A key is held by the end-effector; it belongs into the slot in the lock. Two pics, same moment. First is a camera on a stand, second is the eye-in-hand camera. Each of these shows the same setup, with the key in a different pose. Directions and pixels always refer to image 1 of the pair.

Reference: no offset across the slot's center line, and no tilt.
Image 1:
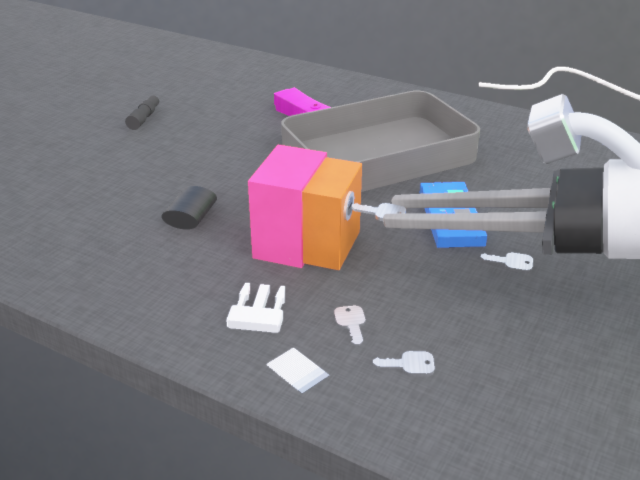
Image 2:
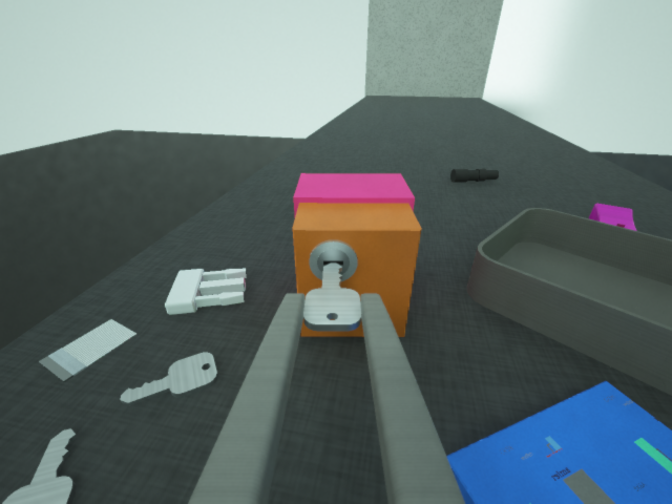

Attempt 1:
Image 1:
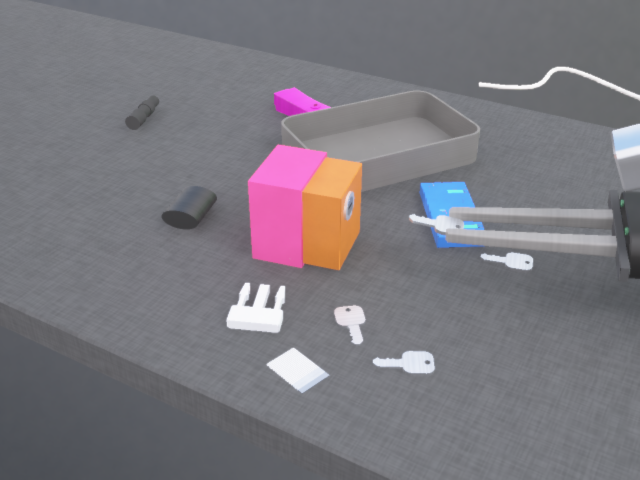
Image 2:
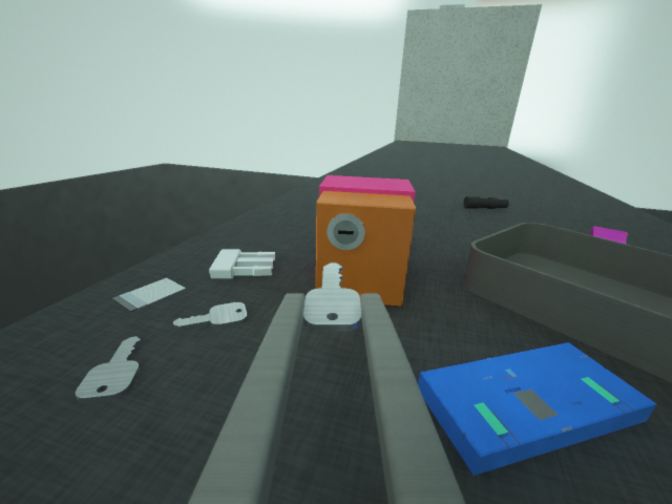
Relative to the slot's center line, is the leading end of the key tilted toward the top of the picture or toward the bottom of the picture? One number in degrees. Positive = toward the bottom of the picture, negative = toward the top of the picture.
-3

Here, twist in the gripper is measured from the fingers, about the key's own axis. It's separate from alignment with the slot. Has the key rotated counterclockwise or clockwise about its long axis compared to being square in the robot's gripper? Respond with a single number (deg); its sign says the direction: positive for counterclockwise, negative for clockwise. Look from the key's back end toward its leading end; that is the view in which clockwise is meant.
0

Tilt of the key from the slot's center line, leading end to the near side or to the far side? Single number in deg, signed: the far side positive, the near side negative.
-9

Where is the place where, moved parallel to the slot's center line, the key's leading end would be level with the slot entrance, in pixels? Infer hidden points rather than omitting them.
(349, 206)

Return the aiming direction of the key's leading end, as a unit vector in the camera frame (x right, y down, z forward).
[-0.97, -0.22, 0.11]
